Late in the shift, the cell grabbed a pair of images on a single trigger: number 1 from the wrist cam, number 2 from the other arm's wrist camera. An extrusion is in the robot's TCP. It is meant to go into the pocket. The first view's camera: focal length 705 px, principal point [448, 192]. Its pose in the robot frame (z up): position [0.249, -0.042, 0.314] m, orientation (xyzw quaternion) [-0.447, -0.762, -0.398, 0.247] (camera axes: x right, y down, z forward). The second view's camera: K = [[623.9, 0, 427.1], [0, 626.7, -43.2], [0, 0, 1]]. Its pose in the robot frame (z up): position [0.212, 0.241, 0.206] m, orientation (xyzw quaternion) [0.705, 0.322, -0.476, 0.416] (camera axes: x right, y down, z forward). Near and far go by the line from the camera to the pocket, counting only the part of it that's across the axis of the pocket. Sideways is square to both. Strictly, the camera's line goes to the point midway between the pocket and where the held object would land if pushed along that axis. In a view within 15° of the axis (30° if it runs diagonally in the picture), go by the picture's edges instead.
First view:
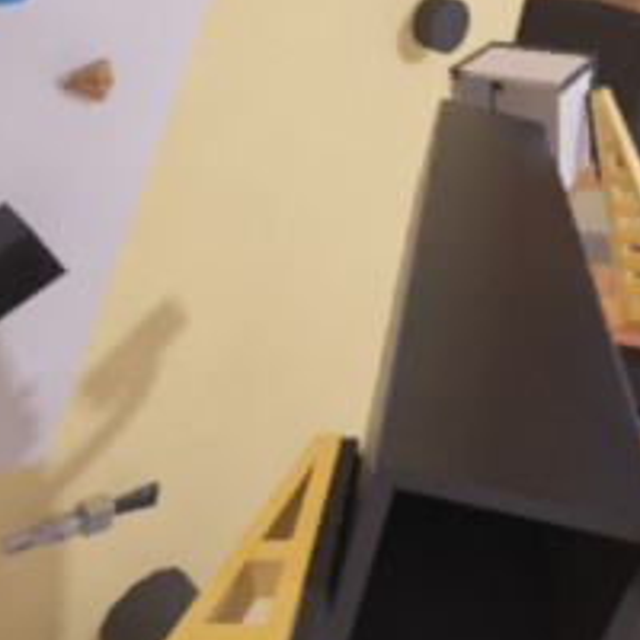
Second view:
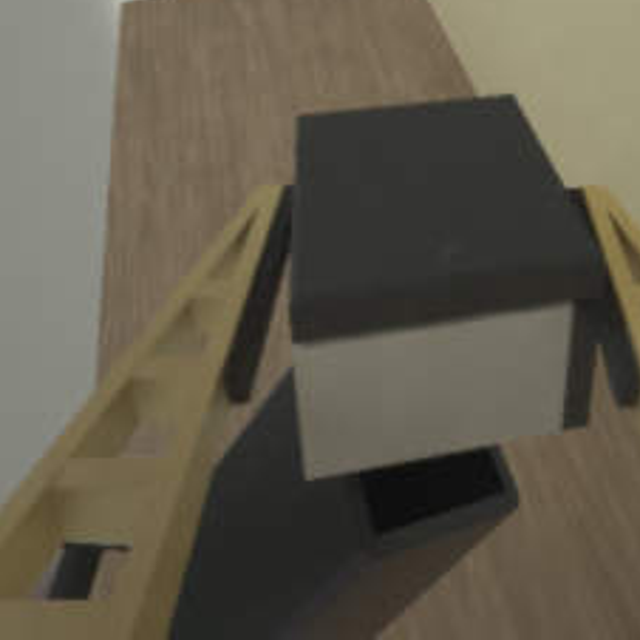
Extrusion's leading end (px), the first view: [479, 161]
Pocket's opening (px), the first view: [504, 132]
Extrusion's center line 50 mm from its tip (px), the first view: [481, 243]
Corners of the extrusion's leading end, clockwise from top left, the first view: [440, 95], [548, 124], [516, 222], [413, 196]
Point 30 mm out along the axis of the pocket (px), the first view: [450, 177]
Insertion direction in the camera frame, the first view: [0.53, -0.46, 0.72]
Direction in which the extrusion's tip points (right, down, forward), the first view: [0.03, -0.38, 0.92]
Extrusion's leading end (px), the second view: [414, 416]
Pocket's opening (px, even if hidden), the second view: [427, 325]
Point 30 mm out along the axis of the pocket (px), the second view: [428, 461]
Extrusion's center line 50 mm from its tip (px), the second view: [277, 567]
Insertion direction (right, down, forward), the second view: [-0.01, -0.94, -0.33]
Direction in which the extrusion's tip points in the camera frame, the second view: [0.51, -0.79, -0.32]
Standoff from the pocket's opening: 19 mm
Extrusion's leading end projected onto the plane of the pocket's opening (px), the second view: [412, 328]
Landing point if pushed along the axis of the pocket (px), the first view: [511, 134]

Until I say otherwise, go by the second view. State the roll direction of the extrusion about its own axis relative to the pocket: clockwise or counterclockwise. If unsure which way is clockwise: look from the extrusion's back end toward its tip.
Clockwise

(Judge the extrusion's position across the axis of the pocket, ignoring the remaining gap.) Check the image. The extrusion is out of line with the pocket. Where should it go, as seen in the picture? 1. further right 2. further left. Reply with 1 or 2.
1

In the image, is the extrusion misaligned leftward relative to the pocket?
Yes

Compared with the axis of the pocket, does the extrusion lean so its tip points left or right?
Right

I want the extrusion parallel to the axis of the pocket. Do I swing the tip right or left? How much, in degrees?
Left, 31 degrees

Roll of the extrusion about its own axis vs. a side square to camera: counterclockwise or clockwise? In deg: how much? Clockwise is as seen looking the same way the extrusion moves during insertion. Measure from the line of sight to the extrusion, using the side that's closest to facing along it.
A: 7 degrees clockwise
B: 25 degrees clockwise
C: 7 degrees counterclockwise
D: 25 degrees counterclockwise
D

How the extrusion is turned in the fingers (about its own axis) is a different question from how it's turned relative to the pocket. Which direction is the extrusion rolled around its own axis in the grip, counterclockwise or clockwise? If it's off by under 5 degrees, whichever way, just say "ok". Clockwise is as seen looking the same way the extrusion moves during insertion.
Clockwise

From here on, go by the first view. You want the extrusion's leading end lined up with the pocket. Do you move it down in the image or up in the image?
Up

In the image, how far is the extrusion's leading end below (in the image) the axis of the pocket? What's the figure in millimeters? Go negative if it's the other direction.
2
